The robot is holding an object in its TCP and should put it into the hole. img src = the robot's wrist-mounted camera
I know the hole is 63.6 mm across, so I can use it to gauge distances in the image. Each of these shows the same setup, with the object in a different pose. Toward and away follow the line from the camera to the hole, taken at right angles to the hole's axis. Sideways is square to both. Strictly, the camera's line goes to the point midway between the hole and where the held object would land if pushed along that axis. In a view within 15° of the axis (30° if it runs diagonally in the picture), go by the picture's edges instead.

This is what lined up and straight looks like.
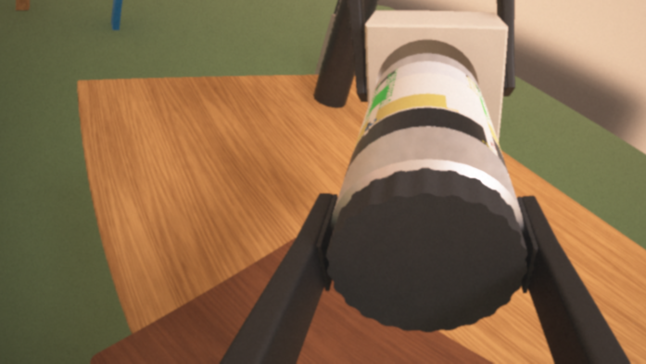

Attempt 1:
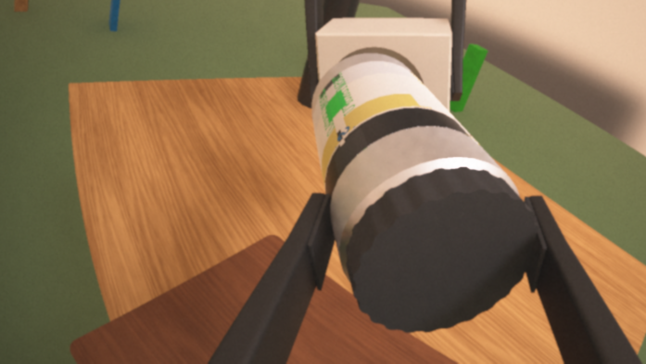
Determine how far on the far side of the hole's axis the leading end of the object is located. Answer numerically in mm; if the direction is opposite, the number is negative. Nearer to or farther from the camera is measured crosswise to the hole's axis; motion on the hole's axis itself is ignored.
-7.4
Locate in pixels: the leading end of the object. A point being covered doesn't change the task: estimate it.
(367, 106)
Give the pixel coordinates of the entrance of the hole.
(375, 95)

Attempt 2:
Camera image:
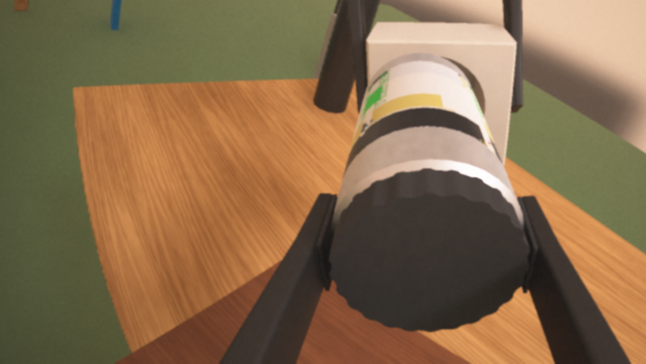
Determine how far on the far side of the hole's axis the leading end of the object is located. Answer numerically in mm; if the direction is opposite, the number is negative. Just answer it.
-6.4
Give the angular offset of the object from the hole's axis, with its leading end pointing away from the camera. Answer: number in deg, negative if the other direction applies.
0.2
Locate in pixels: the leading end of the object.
(419, 105)
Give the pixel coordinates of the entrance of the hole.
(431, 108)

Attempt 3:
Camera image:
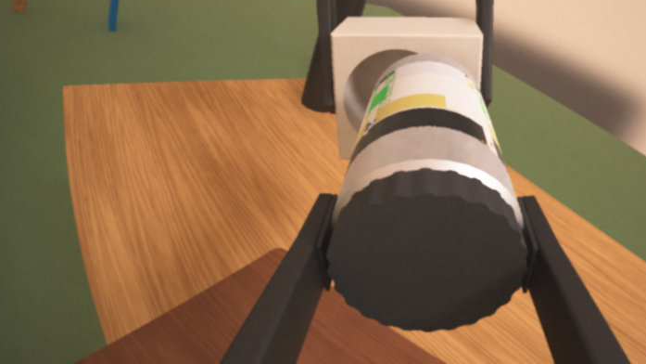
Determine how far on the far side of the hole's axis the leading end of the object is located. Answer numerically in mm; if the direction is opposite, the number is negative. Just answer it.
-3.2
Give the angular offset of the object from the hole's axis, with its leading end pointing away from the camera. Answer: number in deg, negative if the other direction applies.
0.0
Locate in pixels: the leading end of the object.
(426, 105)
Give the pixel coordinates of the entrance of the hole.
(397, 102)

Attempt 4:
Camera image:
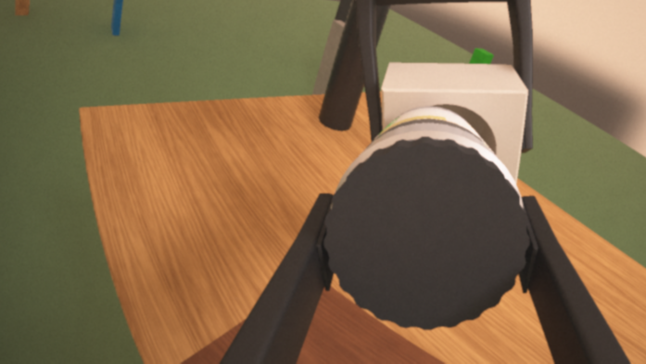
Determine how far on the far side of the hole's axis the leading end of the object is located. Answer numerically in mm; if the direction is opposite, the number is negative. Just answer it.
-2.5
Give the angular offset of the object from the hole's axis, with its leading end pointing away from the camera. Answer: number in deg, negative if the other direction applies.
18.9
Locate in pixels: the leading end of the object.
(429, 158)
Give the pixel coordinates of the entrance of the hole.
(444, 152)

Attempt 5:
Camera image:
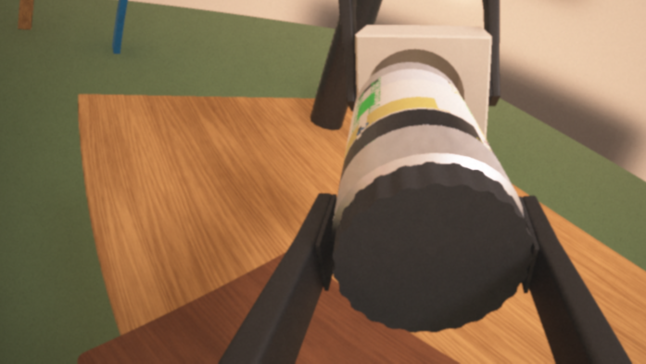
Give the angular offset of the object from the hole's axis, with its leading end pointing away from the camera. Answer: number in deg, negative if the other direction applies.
-0.6
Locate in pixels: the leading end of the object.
(408, 114)
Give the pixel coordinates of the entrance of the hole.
(414, 98)
